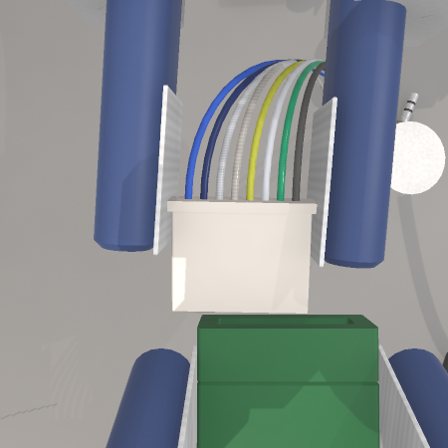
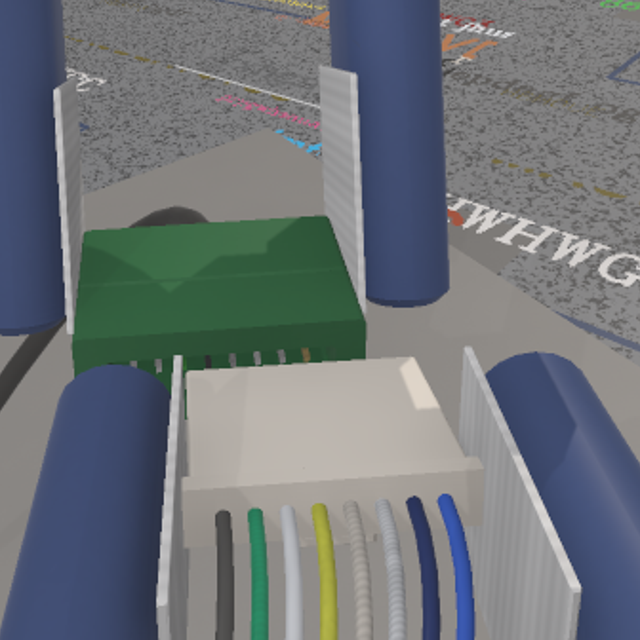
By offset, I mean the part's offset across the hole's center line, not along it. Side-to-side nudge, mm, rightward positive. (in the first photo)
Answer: 9.1 mm
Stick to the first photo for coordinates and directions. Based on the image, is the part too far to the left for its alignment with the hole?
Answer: Yes
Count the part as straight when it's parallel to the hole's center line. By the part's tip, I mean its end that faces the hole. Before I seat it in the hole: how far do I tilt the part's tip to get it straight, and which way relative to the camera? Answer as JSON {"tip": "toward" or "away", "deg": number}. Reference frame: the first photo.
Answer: {"tip": "toward", "deg": 11.6}
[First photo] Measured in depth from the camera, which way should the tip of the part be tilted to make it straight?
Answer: Toward the camera
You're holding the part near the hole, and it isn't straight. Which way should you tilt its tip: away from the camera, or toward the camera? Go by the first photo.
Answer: toward
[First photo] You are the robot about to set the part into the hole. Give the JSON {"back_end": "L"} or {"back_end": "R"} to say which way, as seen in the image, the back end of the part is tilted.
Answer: {"back_end": "R"}
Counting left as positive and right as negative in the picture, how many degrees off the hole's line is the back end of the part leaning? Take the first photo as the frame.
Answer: -1.6°
